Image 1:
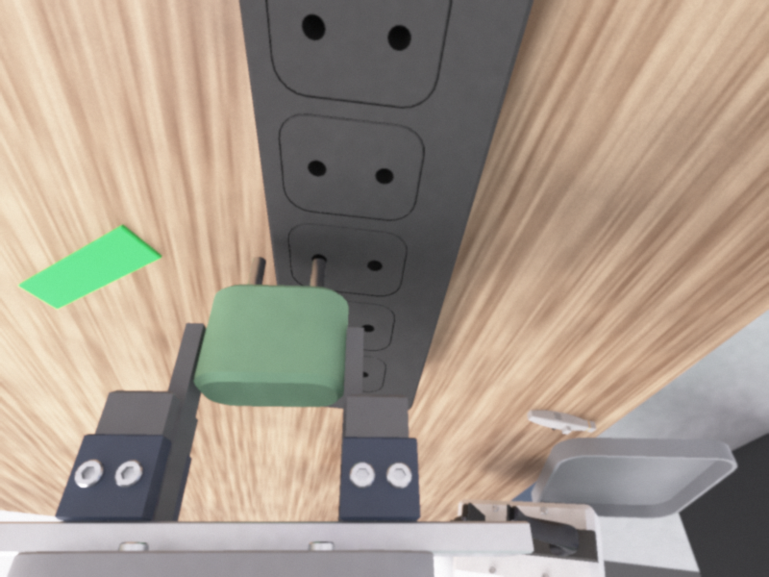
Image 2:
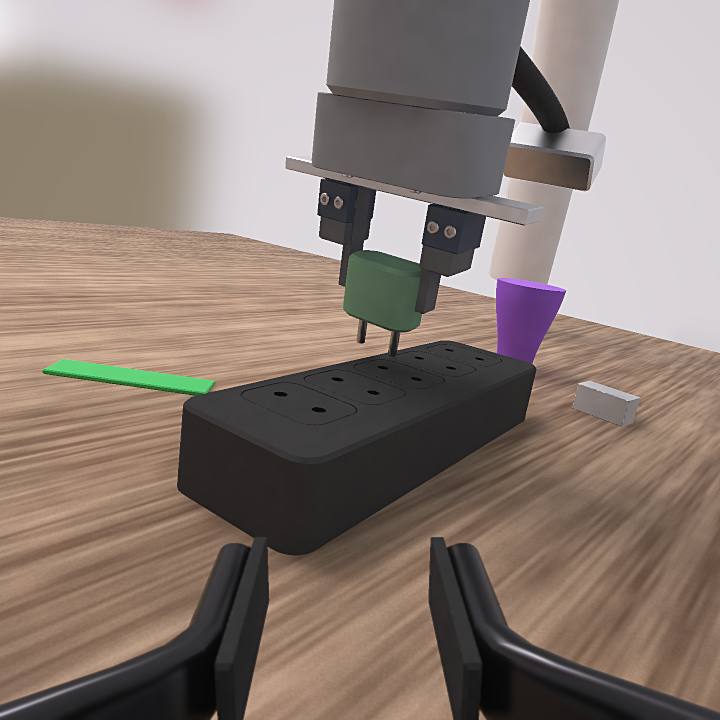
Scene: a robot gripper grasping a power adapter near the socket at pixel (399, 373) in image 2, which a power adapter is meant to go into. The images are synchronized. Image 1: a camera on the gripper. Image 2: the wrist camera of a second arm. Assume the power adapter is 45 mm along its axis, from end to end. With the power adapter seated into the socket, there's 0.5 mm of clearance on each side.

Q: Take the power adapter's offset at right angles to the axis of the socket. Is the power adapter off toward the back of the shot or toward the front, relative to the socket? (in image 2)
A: Toward the back
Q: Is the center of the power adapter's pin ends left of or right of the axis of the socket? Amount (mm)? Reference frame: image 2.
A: left, 13.0 mm
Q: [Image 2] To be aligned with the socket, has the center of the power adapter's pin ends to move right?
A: yes
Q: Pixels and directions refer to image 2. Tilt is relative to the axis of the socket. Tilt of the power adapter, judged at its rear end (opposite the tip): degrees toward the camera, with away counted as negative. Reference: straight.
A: 10°
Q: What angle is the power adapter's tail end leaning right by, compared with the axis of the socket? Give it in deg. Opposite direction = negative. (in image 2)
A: 0
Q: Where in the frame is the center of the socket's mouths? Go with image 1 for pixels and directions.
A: (347, 262)
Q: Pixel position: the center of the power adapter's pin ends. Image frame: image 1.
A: (289, 260)
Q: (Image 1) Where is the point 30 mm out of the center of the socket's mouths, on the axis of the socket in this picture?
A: (335, 333)
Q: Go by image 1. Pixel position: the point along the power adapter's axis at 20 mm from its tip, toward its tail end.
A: (282, 314)
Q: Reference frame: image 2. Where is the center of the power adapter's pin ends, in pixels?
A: (375, 348)
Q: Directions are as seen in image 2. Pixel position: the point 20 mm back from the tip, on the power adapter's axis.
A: (381, 310)
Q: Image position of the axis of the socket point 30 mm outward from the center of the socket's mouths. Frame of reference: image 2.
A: (410, 311)
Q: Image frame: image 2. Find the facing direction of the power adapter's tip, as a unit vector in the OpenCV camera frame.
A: [-0.12, 0.90, 0.42]
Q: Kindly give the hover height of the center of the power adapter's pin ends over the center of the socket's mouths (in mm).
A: 6.7 mm
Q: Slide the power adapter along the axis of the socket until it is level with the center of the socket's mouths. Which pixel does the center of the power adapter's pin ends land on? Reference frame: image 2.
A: (373, 361)
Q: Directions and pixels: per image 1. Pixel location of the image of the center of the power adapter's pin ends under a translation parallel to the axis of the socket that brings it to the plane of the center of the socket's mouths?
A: (293, 246)
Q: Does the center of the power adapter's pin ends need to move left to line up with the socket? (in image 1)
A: no
